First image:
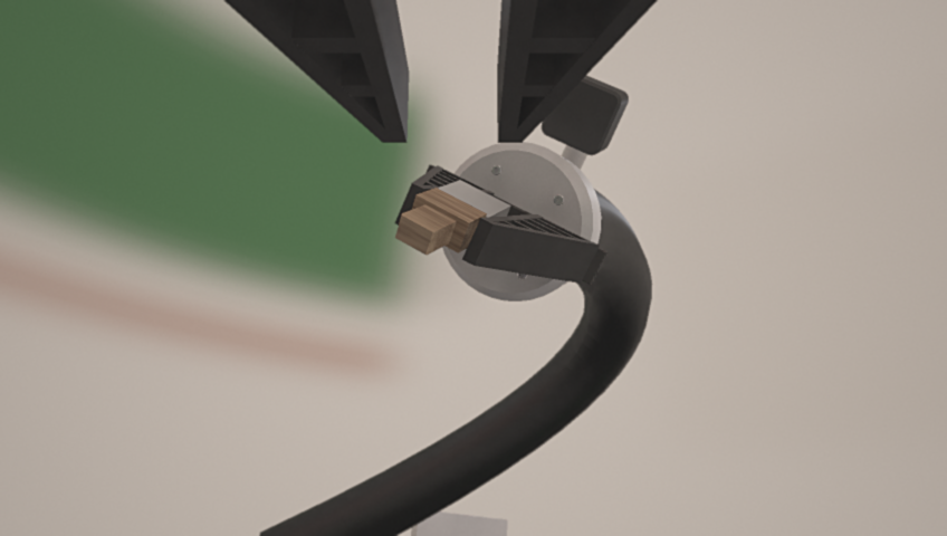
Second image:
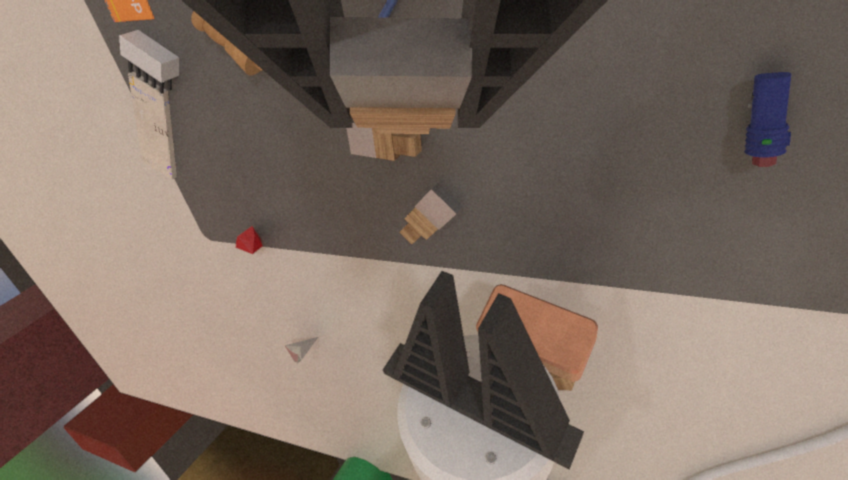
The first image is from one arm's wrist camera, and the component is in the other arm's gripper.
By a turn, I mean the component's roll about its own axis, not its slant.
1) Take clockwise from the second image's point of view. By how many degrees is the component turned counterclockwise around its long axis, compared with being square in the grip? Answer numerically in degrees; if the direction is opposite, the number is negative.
-0.1
